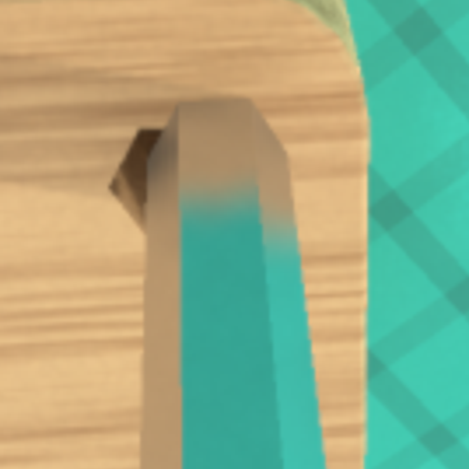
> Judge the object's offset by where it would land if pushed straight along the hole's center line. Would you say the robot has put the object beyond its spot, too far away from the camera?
No
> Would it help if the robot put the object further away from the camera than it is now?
Yes
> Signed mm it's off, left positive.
-2.8 mm
